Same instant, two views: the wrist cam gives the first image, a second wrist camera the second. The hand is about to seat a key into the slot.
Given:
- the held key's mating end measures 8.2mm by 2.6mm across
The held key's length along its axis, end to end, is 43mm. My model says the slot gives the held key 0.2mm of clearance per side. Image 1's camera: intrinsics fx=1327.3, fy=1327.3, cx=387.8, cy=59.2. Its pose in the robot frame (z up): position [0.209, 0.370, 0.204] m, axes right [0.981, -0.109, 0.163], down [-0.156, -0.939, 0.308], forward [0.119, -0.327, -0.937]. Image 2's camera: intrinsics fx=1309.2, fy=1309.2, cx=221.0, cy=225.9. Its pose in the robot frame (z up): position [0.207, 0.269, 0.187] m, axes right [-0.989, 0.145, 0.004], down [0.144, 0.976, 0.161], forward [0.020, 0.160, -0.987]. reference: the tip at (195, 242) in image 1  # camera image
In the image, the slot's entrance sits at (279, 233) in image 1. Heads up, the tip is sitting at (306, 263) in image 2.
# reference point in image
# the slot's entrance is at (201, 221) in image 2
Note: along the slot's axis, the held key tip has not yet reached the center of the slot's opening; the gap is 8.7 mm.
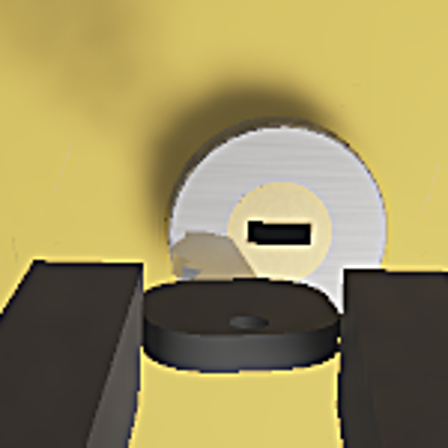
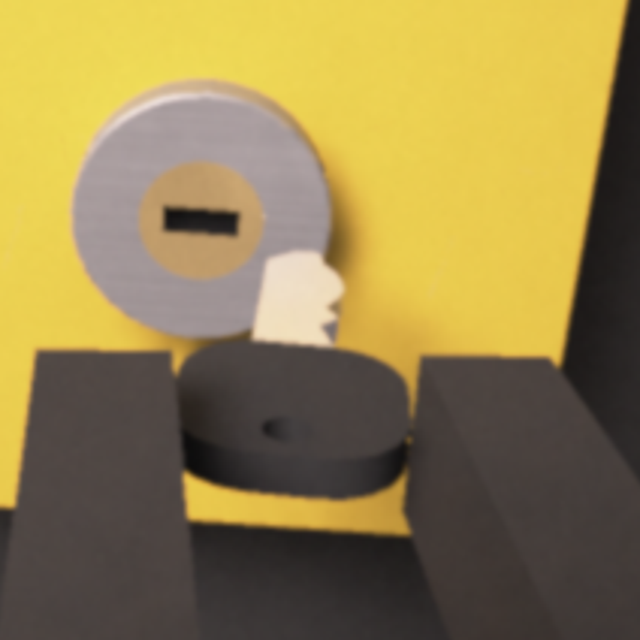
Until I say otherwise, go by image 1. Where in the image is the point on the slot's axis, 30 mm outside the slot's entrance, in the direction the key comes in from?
(306, 299)
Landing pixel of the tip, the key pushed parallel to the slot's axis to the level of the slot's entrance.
(192, 225)
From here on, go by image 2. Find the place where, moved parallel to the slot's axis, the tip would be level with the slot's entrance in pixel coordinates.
(302, 234)
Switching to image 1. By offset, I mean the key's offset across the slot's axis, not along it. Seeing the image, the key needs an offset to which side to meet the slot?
The right
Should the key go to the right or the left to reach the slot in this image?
The right
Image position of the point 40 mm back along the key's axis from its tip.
(249, 342)
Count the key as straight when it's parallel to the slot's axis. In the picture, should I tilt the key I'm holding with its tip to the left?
No
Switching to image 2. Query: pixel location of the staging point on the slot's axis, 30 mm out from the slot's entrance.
(192, 334)
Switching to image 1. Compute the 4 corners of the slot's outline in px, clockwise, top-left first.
(248, 221), (312, 223), (310, 245), (246, 243)
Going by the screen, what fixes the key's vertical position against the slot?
Bring it lower
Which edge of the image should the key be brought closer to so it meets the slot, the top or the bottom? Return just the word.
bottom
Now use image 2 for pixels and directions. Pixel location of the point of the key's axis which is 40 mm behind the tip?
(285, 454)
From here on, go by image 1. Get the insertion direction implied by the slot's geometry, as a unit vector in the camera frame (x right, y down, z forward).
[-0.18, -0.12, 0.98]
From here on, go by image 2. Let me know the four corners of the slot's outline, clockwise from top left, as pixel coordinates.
(163, 205), (240, 211), (237, 236), (162, 231)
